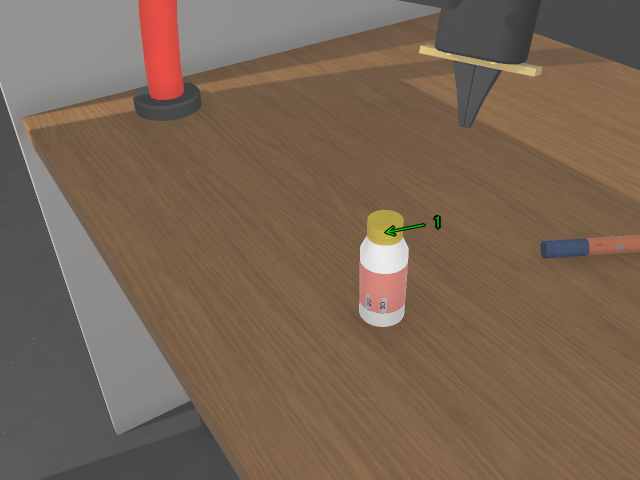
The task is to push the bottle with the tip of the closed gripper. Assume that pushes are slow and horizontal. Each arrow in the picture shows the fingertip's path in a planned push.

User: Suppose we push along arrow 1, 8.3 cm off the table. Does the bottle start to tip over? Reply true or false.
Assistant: true
